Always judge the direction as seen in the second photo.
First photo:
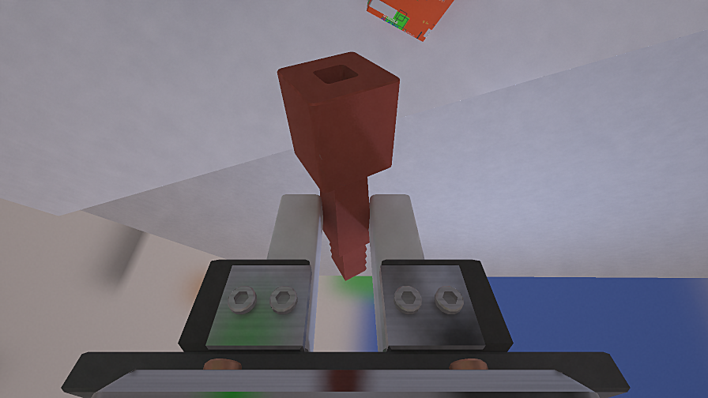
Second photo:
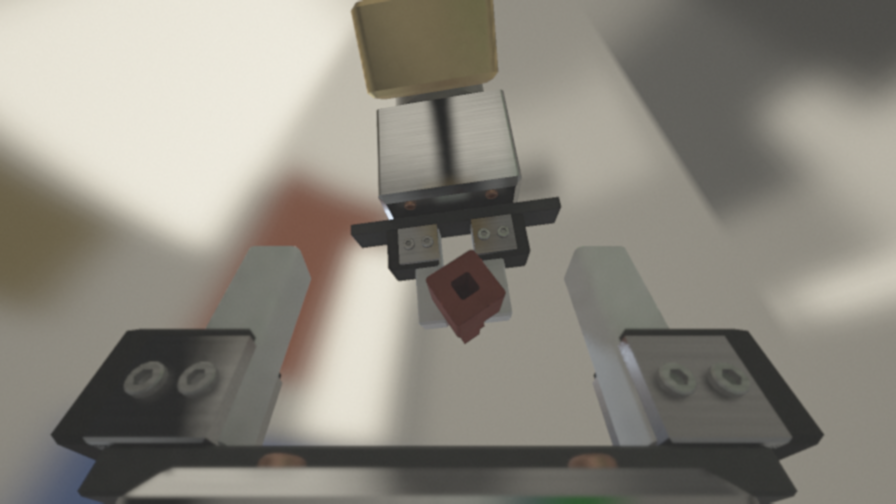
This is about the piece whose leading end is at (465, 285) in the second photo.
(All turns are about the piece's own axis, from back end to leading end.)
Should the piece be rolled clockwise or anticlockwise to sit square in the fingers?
clockwise
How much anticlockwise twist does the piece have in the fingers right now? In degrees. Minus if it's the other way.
28
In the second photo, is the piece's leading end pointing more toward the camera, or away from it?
toward
